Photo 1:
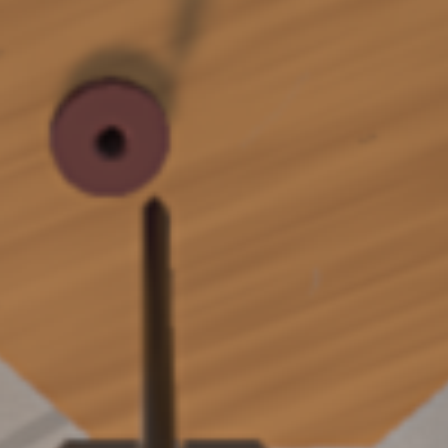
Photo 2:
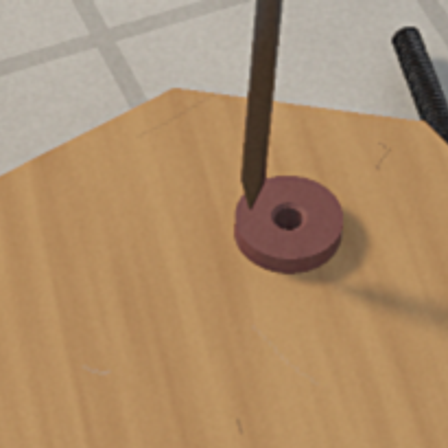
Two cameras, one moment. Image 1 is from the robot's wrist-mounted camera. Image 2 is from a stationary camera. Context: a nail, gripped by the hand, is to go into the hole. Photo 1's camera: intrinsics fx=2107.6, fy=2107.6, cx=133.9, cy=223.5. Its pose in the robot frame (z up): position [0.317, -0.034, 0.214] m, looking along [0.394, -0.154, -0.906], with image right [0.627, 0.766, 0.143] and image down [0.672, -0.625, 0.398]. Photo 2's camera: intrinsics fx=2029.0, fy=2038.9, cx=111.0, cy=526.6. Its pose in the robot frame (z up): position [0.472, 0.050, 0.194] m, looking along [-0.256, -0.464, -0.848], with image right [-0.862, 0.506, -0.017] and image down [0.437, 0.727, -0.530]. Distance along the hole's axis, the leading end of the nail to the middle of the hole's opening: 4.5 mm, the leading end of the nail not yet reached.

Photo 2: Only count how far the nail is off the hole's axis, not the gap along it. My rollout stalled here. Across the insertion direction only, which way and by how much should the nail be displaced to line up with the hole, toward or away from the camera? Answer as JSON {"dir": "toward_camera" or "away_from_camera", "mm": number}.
{"dir": "away_from_camera", "mm": 3}
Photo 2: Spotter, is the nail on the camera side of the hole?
Yes
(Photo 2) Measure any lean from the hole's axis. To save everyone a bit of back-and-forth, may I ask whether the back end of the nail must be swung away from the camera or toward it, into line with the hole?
Toward
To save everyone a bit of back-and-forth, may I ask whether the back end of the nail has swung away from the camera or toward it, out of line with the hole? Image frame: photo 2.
Away
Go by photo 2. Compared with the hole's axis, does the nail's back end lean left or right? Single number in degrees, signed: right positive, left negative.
1
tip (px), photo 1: (154, 196)
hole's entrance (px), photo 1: (111, 142)
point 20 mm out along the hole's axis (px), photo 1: (143, 228)
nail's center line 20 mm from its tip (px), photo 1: (156, 287)
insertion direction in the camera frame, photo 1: [-0.14, -0.40, 0.91]
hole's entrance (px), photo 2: (289, 216)
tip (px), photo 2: (250, 208)
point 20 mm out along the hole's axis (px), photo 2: (301, 77)
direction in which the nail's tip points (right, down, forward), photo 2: [-0.02, 0.64, 0.77]
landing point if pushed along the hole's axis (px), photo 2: (248, 237)
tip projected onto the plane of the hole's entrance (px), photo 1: (147, 178)
